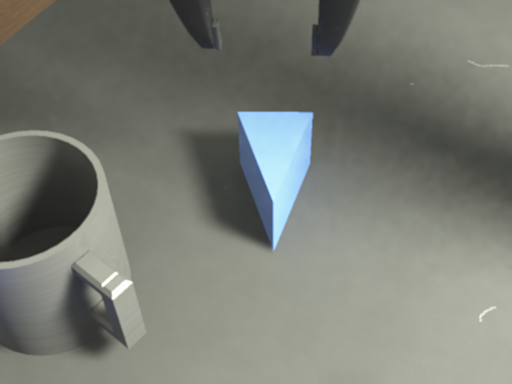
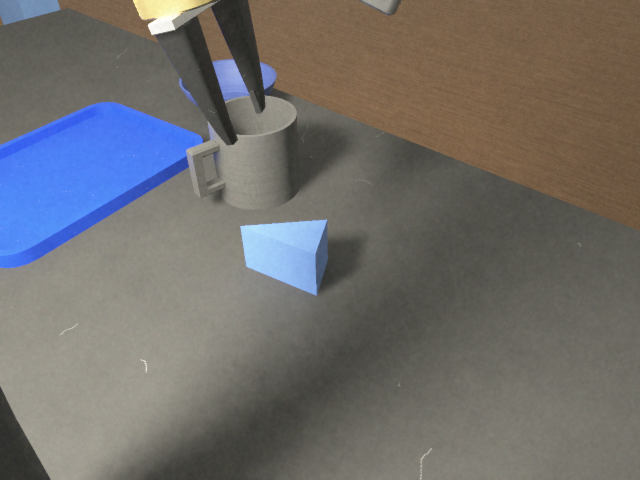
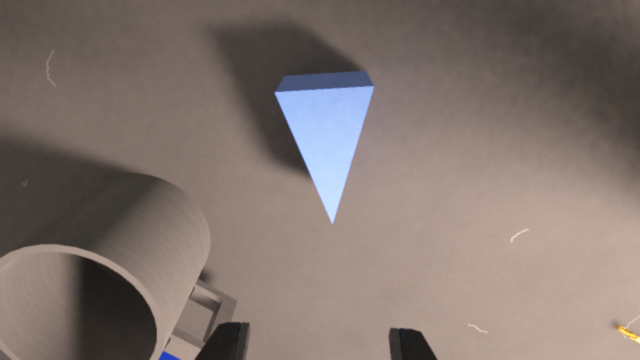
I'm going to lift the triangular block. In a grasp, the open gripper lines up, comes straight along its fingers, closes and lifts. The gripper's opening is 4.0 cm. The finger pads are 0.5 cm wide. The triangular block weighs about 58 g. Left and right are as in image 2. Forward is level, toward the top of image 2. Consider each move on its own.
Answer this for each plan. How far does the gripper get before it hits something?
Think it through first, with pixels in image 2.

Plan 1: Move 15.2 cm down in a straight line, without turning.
Path of the gripper's tip: (247, 126) to (266, 281)
Height above the table: 13.3 cm to -1.8 cm
After 13.4 cm, a finger hits the table at (252, 282).
Answer: About 13.4 cm

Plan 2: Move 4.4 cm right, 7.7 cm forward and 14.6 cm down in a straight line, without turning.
Path of the gripper's tip: (247, 126) to (316, 221)
Height above the table: 13.3 cm to -1.3 cm
After 13.0 cm, a finger hits the mug at (289, 124).
Answer: About 13.0 cm

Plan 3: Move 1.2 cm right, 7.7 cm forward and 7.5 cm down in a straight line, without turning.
Path of the gripper's tip: (247, 126) to (278, 160)
Height above the table: 13.3 cm to 5.8 cm
After 8.7 cm, a finger hits the mug at (280, 129).
Answer: About 8.7 cm
